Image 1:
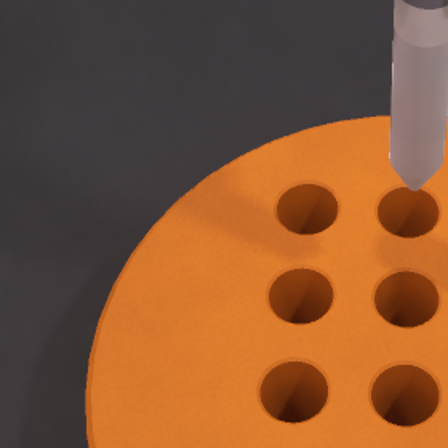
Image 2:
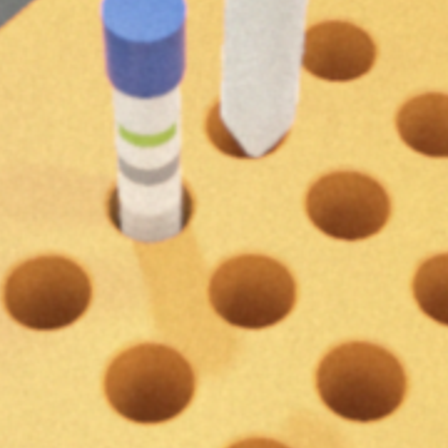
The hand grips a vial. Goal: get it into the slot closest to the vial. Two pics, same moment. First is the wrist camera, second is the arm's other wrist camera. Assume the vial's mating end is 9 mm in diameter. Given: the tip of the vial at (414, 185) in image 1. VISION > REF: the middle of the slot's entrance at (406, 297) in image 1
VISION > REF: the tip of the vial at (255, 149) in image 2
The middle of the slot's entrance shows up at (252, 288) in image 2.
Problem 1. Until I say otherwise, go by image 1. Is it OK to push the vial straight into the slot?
Yes. It's lined up and straight, so push it straight in.
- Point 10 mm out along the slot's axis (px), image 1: (408, 270)
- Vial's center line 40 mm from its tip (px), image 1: (425, 19)
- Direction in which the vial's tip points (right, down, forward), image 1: [-0.01, 0.52, 0.85]
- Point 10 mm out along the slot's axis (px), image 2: (255, 252)
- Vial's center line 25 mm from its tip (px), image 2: (264, 16)
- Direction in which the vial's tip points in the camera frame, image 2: [-0.01, 0.53, 0.85]
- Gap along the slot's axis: 35.6 mm
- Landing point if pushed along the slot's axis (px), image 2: (246, 293)
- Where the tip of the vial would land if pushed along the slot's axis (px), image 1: (407, 291)
